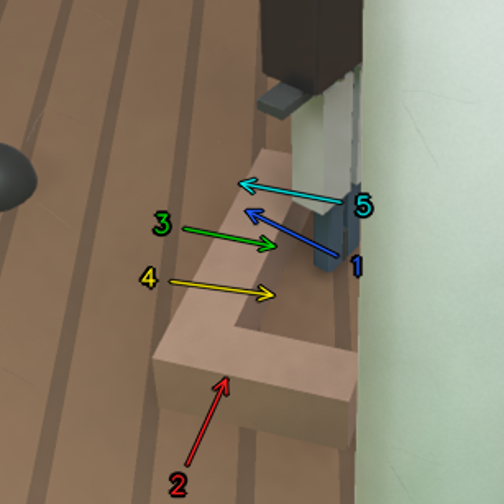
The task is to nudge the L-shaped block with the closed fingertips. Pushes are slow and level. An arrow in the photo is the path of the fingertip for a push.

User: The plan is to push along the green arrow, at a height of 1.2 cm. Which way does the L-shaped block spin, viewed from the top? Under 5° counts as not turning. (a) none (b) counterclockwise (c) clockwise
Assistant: c

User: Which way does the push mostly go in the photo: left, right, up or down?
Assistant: right

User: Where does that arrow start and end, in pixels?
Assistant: From (184, 228) to (273, 246)
